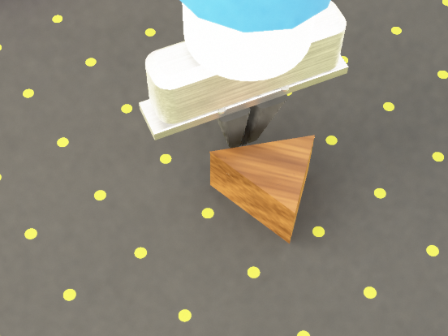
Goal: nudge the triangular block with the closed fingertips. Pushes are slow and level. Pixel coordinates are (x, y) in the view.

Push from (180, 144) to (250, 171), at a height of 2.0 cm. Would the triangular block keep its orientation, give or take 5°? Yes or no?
No
